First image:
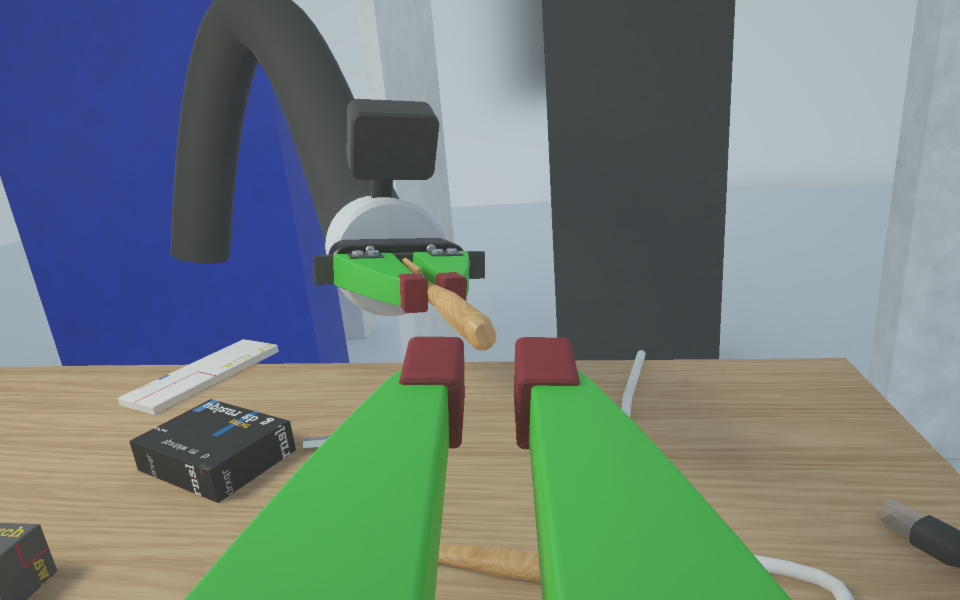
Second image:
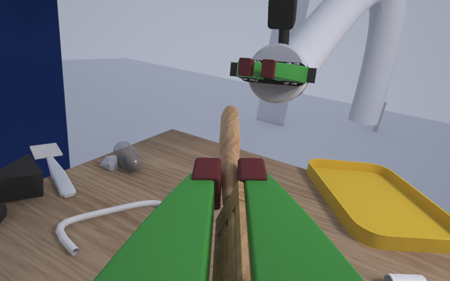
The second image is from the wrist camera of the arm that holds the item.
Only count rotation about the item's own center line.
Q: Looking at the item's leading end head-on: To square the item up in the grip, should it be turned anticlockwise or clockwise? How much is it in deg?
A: Clockwise, 25°
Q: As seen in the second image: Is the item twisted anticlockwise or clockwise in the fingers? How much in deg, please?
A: Clockwise, 25°
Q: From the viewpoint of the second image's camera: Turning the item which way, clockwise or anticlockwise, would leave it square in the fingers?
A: Anticlockwise
